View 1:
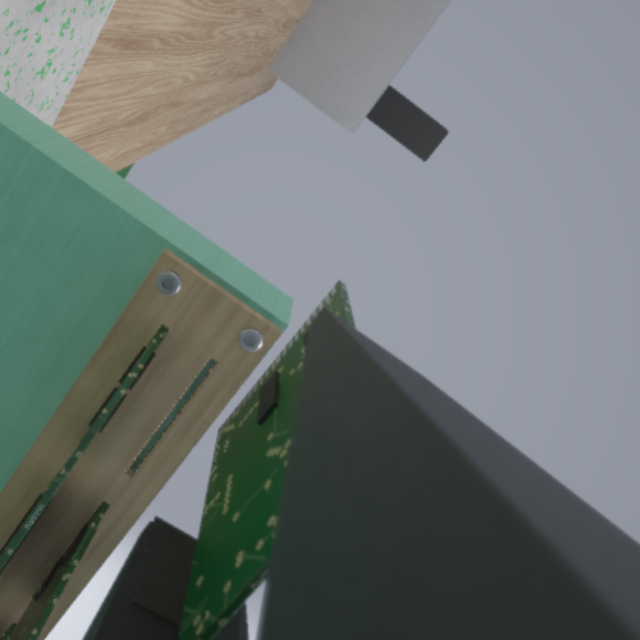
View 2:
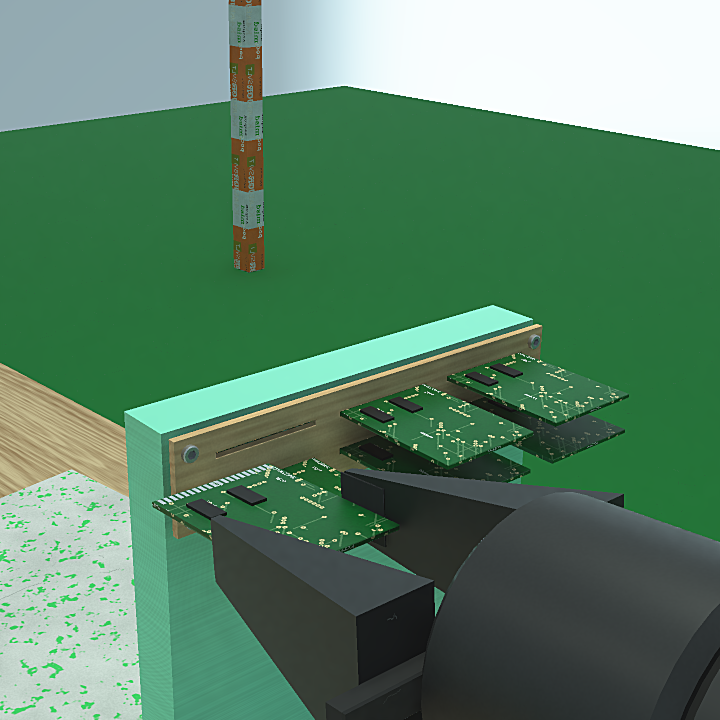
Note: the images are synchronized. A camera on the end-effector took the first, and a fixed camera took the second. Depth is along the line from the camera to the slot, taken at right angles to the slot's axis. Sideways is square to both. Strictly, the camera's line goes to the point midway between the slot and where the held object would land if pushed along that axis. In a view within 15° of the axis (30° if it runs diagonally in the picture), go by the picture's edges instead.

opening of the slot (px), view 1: [169, 419]
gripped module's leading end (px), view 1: [279, 359]
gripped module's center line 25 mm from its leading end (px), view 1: [277, 420]
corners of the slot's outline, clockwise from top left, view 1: [210, 357], [217, 362], [131, 476], [125, 472]
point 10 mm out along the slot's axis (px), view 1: [160, 438]
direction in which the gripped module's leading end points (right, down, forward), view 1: [0.02, -0.35, 0.94]
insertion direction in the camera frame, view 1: [0.08, -0.31, 0.95]
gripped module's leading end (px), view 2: [212, 484]
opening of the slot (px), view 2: [267, 438]
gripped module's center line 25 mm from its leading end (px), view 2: [261, 509]
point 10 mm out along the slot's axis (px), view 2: [285, 448]
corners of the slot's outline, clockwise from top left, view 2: [216, 453], [315, 420], [315, 425], [216, 458]
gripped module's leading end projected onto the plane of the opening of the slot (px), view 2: [160, 451]
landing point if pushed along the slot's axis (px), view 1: [287, 315]
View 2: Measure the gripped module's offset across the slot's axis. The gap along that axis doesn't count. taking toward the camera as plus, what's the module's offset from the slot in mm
+37 mm
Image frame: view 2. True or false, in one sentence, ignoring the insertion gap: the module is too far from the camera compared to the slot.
False, it is not too far from the camera.
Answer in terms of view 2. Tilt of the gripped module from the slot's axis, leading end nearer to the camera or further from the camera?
further
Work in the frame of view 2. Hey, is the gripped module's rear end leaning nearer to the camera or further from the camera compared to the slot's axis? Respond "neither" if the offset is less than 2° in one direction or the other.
nearer
